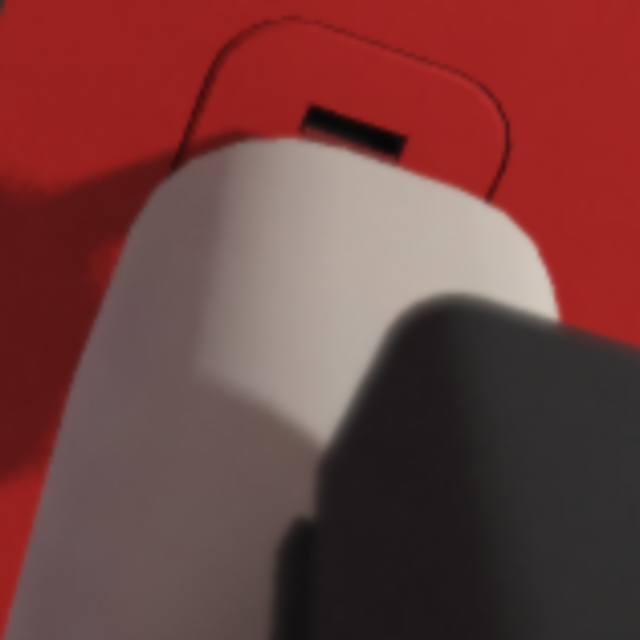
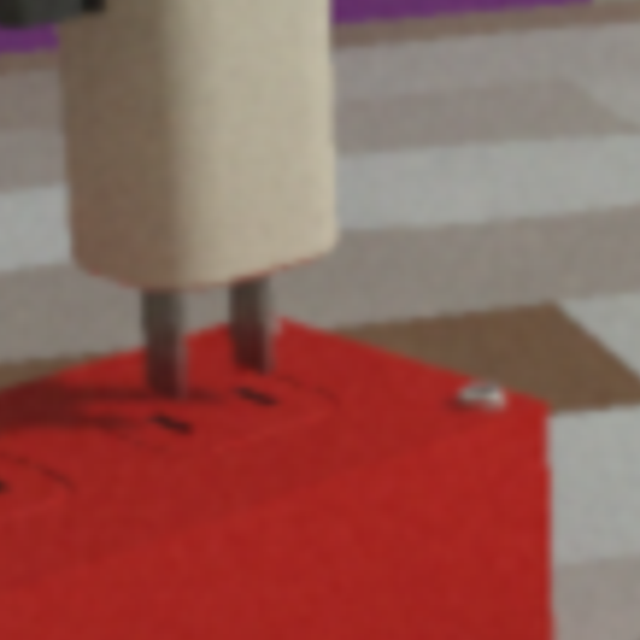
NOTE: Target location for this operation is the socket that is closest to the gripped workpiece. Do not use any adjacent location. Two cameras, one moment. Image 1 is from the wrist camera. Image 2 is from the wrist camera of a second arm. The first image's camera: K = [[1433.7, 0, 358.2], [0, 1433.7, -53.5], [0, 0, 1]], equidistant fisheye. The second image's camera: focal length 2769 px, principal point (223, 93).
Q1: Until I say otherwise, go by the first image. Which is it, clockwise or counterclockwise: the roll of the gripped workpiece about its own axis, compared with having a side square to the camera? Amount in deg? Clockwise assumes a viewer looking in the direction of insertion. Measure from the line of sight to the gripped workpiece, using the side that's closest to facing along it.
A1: 18 degrees clockwise

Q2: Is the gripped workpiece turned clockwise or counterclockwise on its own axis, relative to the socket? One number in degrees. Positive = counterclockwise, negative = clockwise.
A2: -1
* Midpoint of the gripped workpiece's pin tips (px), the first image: (311, 226)
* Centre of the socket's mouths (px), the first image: (320, 210)
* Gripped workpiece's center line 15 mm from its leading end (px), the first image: (303, 359)
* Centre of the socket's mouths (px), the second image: (213, 409)
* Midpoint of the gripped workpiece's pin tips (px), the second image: (210, 383)
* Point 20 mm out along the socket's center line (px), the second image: (205, 244)
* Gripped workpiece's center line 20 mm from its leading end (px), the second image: (202, 217)
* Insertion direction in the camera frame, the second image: [0.05, 0.97, 0.23]
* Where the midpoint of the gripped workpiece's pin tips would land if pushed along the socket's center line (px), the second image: (211, 407)
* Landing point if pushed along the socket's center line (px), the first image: (312, 204)

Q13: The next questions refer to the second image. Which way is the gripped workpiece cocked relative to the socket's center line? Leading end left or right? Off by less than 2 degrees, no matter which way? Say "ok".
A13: ok

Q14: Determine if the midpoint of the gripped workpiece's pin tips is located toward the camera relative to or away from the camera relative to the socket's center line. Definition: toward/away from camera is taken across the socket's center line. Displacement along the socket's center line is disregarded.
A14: Away
